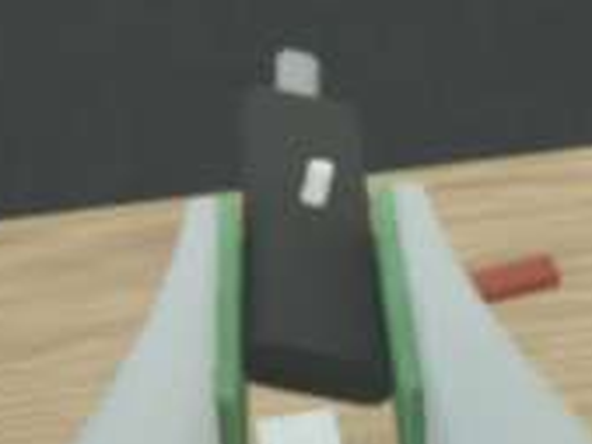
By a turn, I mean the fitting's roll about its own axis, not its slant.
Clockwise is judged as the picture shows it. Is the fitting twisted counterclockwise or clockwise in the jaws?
Clockwise
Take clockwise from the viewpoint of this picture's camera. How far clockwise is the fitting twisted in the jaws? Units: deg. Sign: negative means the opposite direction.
17
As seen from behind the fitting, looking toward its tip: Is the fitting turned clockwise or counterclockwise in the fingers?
Clockwise
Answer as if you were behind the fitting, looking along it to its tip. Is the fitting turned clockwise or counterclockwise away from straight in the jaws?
Clockwise
